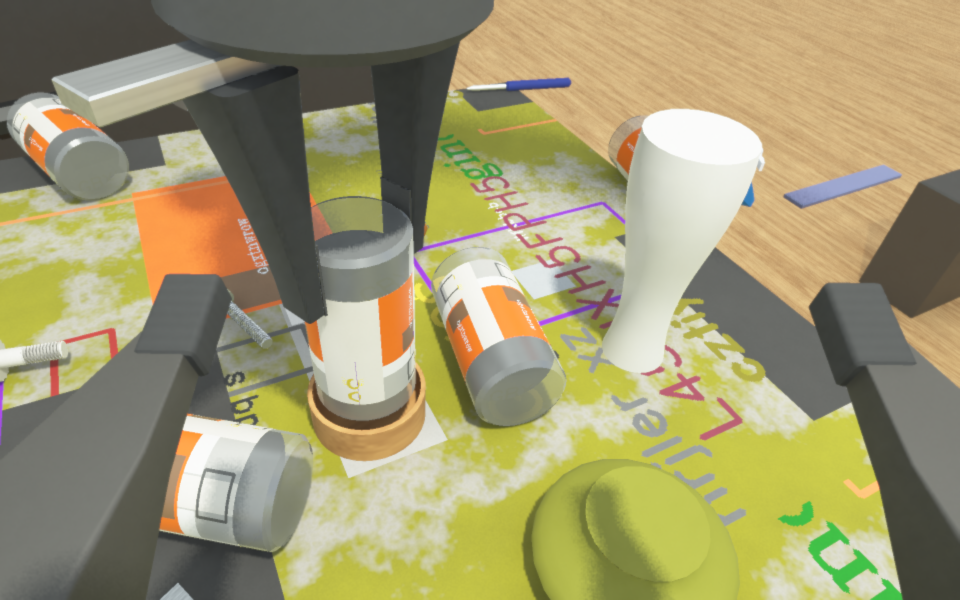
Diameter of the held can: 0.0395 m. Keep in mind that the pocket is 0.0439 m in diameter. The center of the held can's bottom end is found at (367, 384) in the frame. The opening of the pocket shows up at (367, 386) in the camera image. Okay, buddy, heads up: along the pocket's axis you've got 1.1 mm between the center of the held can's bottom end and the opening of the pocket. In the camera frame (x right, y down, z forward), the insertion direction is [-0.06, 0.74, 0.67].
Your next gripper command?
It's lined up and straight, so guide it straight in.
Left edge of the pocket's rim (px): (312, 392)
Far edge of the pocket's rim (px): (363, 347)
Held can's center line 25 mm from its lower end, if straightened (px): (362, 341)
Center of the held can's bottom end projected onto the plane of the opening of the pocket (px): (367, 386)
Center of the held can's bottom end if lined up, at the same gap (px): (367, 384)
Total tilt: 0.0°
